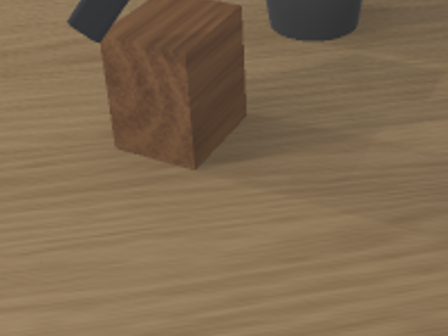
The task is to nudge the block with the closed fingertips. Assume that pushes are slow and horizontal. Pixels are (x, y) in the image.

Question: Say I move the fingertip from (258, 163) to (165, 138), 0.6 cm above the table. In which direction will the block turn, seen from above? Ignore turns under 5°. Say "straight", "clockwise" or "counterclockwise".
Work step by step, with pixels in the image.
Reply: In the image, it goes mostly left.
The center of mass is at (177, 77). Projected to the push's height, it's at (181, 119).
The push's line passes below the center of mass.
Pushing left, below the center of mass, turns it clockwise.
Answer: clockwise
